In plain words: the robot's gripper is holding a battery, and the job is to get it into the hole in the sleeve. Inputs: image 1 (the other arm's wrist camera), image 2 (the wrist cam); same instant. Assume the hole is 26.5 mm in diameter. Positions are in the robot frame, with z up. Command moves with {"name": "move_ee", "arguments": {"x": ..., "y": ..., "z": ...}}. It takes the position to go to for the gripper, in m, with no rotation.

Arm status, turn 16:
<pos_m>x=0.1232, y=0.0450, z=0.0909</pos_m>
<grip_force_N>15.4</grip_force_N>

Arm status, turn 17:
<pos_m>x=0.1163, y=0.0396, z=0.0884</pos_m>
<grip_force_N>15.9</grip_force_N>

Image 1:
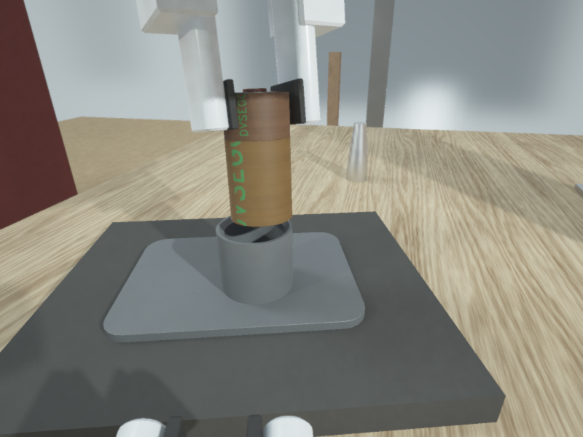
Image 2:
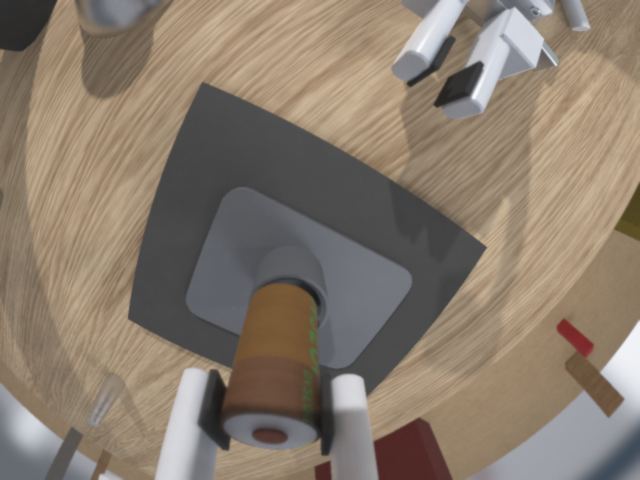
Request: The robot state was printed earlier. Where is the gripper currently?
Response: x=0.1163, y=0.0396, z=0.0884

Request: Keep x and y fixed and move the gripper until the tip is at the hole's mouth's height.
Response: {"name": "move_ee", "arguments": {"x": 0.1163, "y": 0.0396, "z": 0.0831}}

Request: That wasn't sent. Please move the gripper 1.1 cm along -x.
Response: {"name": "move_ee", "arguments": {"x": 0.1053, "y": 0.0396, "z": 0.0884}}
